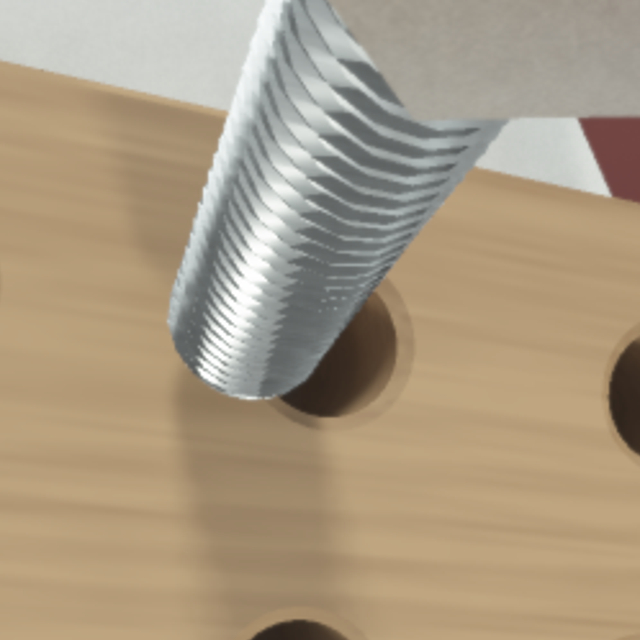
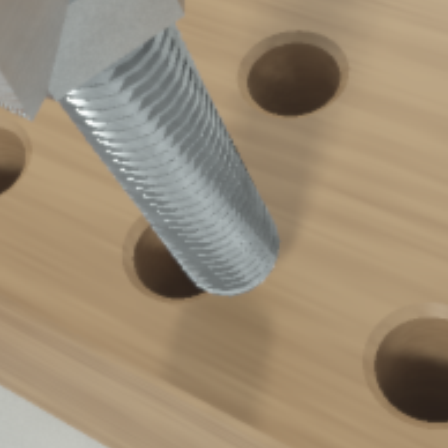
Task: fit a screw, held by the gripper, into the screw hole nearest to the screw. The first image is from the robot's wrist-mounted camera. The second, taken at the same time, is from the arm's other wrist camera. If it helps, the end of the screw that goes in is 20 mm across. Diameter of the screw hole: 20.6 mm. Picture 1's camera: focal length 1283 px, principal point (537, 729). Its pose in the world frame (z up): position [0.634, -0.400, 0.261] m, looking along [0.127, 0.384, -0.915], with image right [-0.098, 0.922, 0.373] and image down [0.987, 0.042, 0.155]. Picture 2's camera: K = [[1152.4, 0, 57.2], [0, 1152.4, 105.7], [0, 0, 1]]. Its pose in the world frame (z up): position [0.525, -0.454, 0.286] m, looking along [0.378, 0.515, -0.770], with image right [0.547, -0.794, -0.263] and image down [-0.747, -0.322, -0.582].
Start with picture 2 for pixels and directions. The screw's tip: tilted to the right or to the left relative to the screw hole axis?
Right

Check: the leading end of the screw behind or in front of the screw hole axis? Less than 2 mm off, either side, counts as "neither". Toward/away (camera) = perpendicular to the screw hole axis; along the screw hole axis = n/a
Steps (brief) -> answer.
Picture 2: tip at (230, 248), screw hole at (180, 249)
Picture 1: tip at (245, 326), screw hole at (329, 340)
Let g be the gap along the axis, d the offset away from picture 2's camera, and s the offset to the right in picture 2
s ≈ 9.6 mm
In picture 2 it looks -3.3 mm out along the axis: 0.51 g + 0.86 d - 0.03 s = -3.3
In picture 1 it looks -6.3 mm across the axis (down is positive): 0.98 d + 0.19 s = -6.3
Solving: g = 8.1 mm, d = -8.3 mm
Final answer: In front

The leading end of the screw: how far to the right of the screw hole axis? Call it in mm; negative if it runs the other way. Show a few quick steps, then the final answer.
Tip at (230, 248), screw hole at (180, 249)
Gap along the axis ≈ 8.2 mm
Pushed straight in, it lands at (236, 268)
Its miss has a component of 47.3 px to the right
Scale that way ≈ 4.94 px/mm
Offset = 47.3 / 4.94 = 9.6 mm
Final answer: 9.6

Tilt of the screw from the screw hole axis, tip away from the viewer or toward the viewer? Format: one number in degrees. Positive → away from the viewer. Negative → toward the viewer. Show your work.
Tip at (230, 248)
50 mm back along its center line: (163, 140)
If it were straight, that would be at (184, 98)
The difference has a component of 30.3 px toward the viewer
At about 4.98 px/mm, that's 30.3 / 4.98 = 6.1 mm
Its rear end leans asin(6.1 / 50) = 7° that way, so its tip points away from the viewer
Final answer: 7
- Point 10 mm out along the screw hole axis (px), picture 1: (346, 331)
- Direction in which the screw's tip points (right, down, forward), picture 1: [-0.37, 0.01, 0.93]
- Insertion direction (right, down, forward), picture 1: [-0.37, -0.15, 0.91]
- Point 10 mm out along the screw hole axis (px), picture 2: (170, 224)
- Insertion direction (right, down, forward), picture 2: [0.26, 0.58, 0.77]
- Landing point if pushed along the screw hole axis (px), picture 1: (235, 334)
